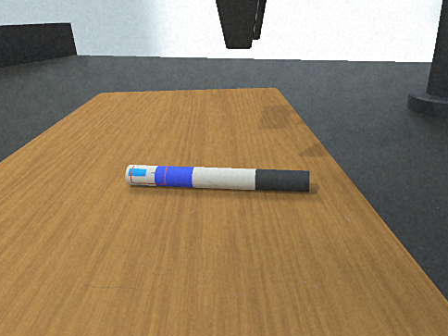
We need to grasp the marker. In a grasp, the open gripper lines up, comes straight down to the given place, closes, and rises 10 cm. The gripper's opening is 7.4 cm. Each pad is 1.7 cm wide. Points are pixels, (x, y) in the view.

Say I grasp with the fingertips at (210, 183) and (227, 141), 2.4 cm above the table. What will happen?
The fingers miss it, and close on air.
